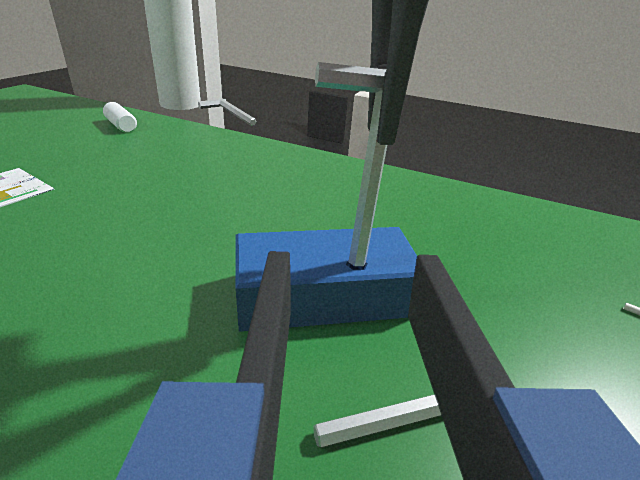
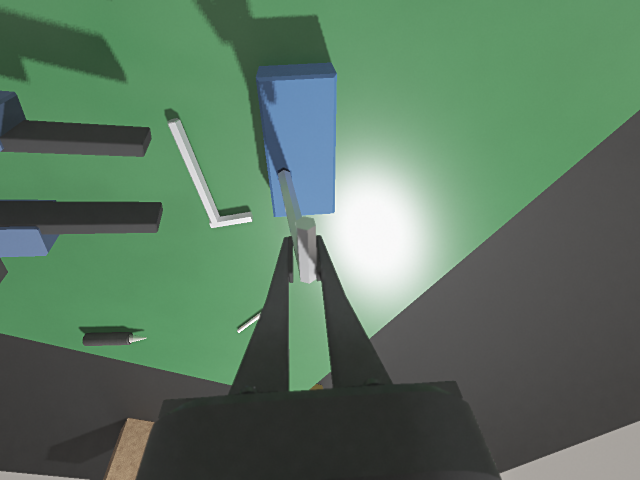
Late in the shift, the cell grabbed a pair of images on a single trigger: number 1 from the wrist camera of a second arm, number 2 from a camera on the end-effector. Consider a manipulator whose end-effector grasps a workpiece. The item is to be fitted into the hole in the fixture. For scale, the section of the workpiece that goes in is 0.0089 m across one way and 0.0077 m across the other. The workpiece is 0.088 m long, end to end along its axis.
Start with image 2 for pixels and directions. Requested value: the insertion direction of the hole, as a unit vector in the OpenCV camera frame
[-0.06, -0.63, 0.77]
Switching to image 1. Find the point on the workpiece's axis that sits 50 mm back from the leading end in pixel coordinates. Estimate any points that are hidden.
(374, 163)
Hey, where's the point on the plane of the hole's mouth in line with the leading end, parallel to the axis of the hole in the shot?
(356, 264)
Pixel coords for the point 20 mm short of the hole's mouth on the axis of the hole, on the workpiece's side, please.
(361, 229)
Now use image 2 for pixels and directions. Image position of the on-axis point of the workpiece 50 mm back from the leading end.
(296, 224)
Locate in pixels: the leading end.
(284, 175)
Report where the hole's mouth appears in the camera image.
(284, 174)
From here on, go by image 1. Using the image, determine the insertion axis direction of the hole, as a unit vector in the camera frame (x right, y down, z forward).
[-0.06, 0.83, 0.56]
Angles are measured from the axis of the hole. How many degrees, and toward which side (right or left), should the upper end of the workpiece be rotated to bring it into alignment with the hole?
2° to the left
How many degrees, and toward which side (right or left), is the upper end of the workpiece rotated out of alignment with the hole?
2° to the right
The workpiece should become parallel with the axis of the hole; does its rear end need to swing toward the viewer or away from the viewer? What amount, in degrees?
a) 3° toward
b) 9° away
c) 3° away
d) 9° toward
d
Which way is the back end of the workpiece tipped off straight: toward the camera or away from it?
The back end is tipped away from the camera.
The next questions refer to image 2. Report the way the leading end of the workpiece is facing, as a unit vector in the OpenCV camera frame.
[-0.19, -0.67, 0.71]
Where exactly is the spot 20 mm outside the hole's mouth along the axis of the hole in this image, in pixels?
(283, 190)
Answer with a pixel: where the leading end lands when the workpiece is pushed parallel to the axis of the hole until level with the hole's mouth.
(284, 174)
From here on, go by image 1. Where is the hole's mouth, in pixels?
(356, 264)
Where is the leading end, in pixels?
(356, 262)
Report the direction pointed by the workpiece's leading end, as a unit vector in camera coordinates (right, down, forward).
[-0.11, 0.90, 0.43]
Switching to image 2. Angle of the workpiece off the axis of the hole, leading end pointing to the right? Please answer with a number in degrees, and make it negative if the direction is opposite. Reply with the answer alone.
-8
